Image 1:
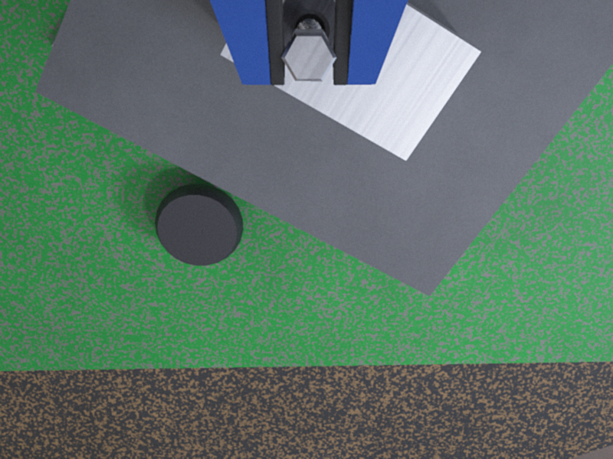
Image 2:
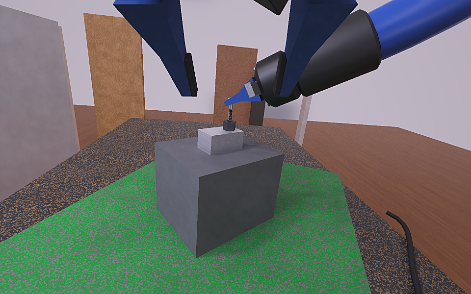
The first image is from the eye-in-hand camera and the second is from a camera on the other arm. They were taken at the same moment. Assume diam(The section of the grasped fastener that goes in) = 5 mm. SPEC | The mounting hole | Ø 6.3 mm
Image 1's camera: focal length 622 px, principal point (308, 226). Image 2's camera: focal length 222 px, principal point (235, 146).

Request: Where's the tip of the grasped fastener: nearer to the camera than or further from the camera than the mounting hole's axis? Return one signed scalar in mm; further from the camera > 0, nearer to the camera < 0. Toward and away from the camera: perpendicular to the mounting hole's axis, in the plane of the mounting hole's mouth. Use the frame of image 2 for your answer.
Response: 0.2
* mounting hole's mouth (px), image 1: (309, 30)
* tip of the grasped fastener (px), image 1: (308, 31)
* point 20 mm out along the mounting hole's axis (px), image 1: (309, 48)
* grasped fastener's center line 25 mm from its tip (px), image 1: (308, 54)
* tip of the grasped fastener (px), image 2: (229, 119)
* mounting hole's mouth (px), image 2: (229, 121)
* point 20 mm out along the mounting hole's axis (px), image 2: (231, 105)
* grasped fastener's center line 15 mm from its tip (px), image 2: (230, 108)
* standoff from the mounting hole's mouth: 1.4 mm
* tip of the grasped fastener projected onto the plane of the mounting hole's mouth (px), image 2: (229, 121)
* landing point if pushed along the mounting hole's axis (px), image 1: (308, 30)
